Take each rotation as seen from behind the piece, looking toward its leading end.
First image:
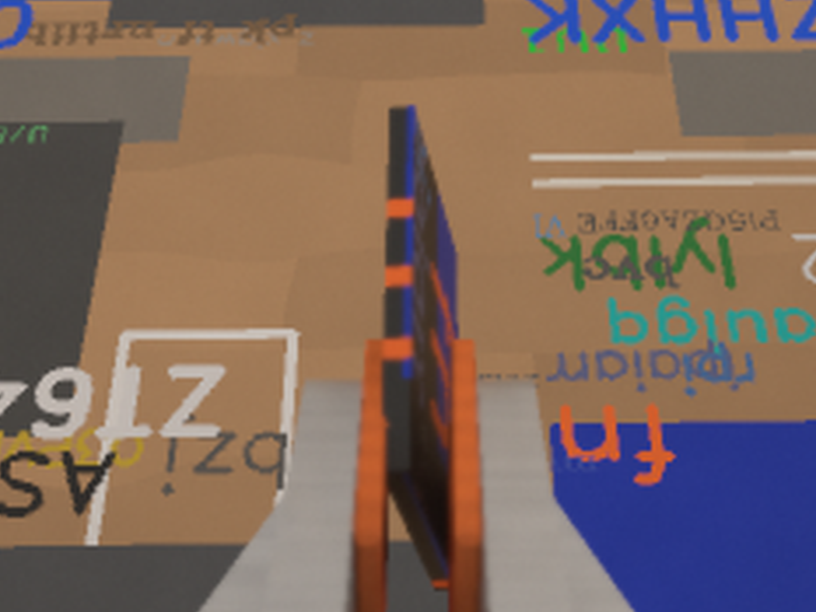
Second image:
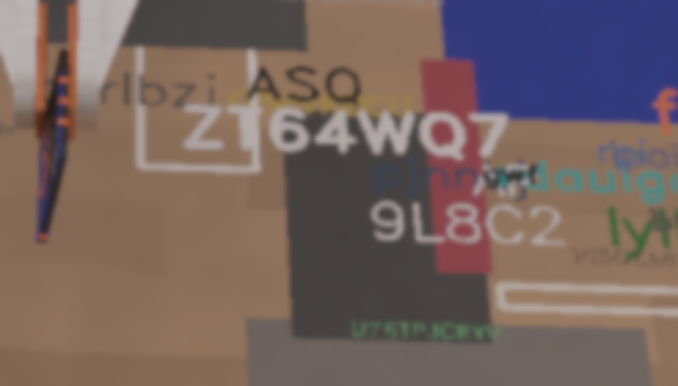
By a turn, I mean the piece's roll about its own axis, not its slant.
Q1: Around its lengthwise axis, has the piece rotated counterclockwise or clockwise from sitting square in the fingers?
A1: Counterclockwise
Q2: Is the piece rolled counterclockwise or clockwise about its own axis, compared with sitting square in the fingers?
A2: Counterclockwise
